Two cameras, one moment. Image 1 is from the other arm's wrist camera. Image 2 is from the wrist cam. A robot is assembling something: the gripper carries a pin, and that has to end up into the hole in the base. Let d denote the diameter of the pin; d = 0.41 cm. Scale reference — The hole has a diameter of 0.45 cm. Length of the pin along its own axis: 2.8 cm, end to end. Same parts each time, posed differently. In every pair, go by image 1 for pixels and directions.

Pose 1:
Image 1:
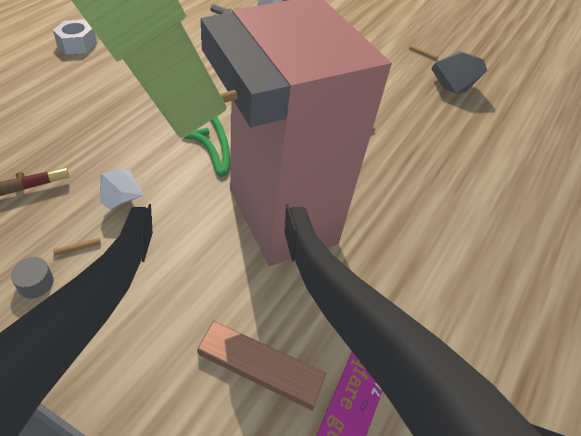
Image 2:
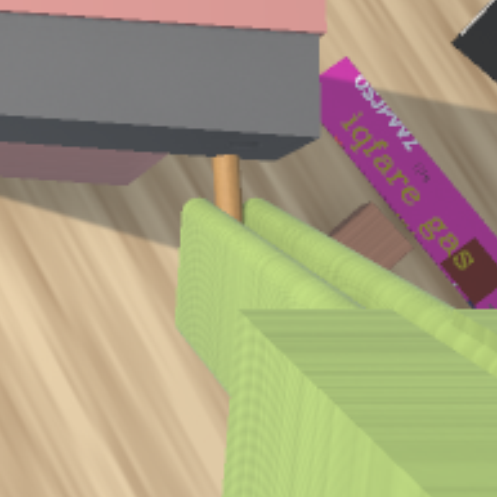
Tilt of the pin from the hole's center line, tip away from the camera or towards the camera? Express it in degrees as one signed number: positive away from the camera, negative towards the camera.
3

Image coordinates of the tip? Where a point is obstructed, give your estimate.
[235, 94]

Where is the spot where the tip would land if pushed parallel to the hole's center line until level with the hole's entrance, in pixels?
[240, 93]

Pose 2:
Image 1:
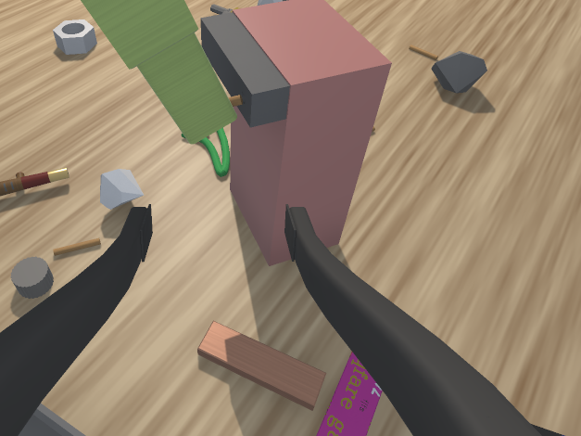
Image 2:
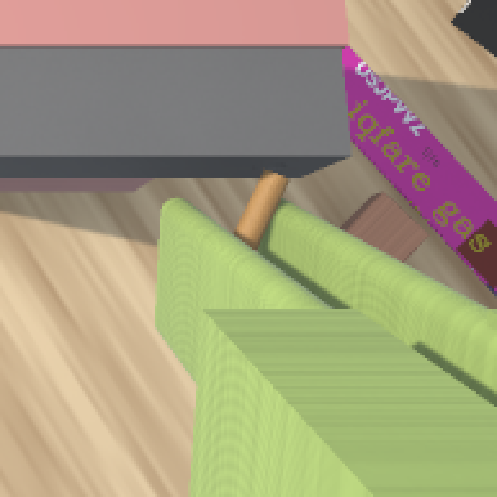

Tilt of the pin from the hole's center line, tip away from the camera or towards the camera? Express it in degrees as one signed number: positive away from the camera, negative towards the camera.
-30

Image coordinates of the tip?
[241, 99]

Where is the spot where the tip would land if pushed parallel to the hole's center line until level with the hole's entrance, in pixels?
[244, 99]

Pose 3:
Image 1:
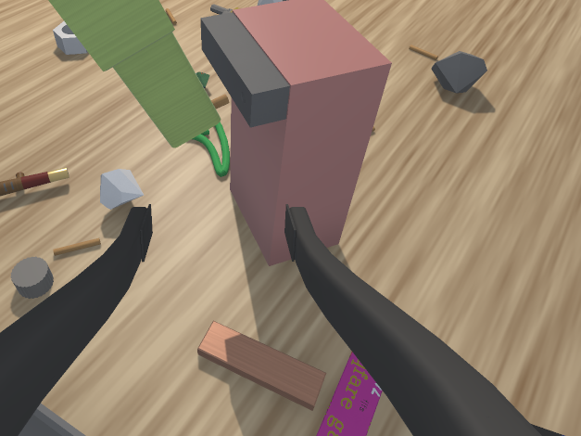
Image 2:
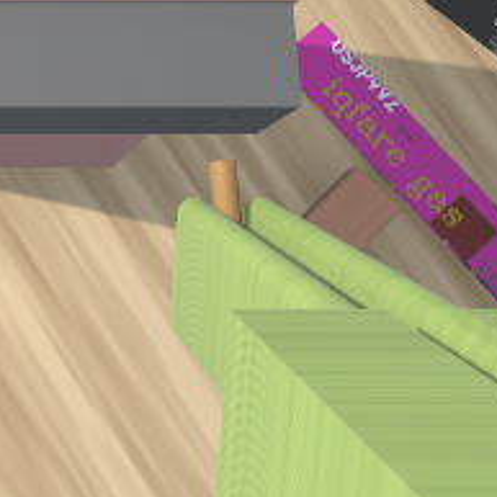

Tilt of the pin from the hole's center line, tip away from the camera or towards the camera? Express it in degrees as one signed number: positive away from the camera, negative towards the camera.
-1

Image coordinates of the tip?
[226, 98]

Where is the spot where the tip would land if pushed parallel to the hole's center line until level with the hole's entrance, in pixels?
[242, 95]

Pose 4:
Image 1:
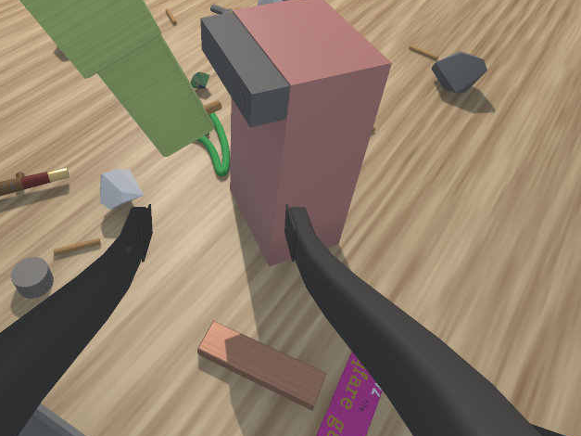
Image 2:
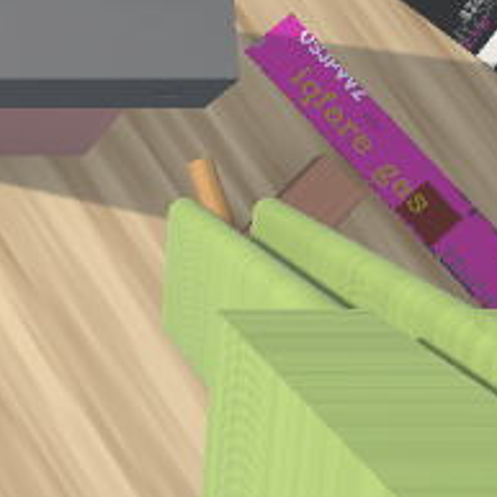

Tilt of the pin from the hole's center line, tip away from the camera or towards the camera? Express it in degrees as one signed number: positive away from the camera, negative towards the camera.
12

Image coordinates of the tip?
[219, 104]

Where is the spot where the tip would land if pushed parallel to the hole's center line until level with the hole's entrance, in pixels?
[246, 98]

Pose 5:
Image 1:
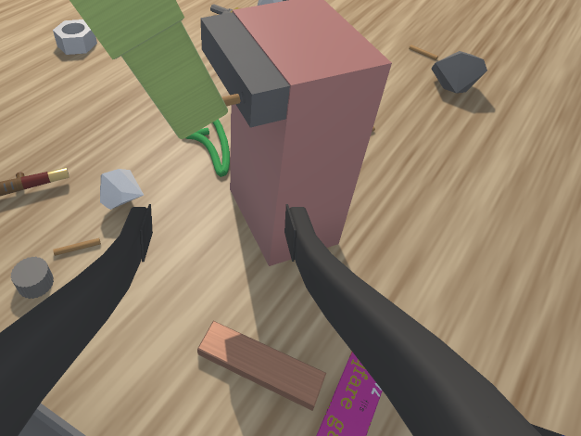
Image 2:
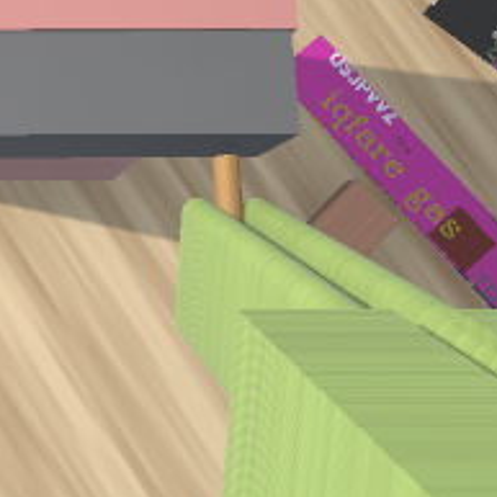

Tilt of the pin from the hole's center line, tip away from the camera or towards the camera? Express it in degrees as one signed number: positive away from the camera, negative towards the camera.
0

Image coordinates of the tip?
[238, 98]

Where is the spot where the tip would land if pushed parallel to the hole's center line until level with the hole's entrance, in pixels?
[243, 97]

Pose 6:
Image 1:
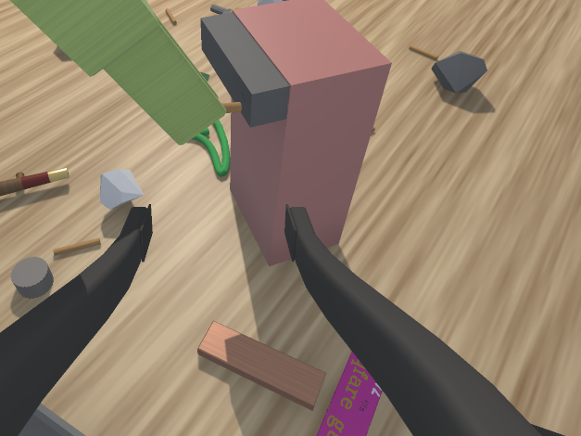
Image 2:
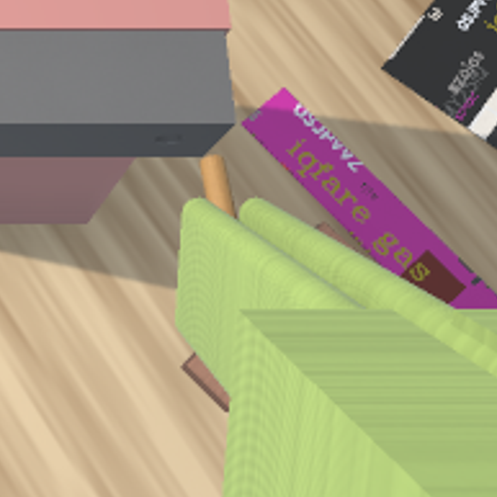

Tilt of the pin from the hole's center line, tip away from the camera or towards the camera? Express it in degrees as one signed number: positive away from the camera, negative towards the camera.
8

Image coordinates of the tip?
[239, 107]

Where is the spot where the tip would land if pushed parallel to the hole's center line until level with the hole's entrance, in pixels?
[249, 105]
